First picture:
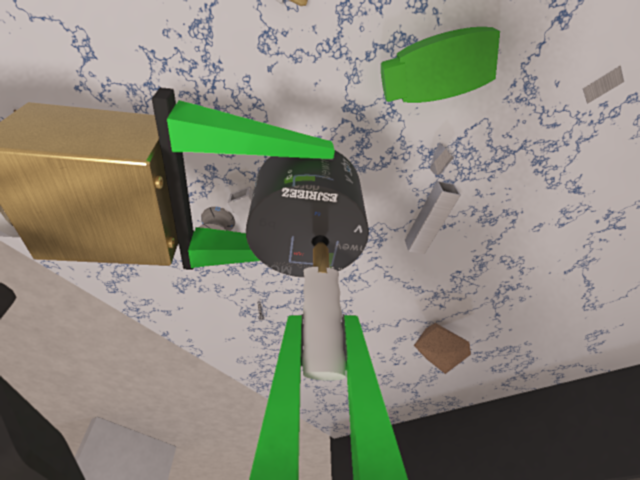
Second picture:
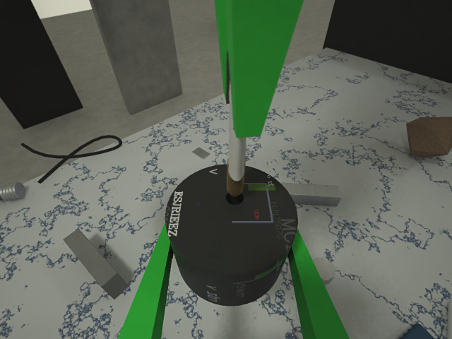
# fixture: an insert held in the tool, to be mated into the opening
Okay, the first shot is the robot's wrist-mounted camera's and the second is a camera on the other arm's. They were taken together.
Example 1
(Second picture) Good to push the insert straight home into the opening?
Yes. It's lined up and straight, so push it straight in.
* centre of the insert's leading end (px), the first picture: (320, 245)
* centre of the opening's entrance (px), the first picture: (320, 241)
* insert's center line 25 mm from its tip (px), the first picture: (321, 288)
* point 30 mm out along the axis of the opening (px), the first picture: (321, 294)
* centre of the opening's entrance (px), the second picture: (234, 197)
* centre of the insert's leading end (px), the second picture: (234, 193)
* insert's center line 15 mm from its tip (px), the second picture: (236, 169)
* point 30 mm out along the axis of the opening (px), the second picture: (237, 143)
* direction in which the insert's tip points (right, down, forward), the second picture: [0.01, 0.70, 0.72]
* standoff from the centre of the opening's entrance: 2.3 mm
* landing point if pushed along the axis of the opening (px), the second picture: (234, 197)
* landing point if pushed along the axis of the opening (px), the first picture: (320, 241)
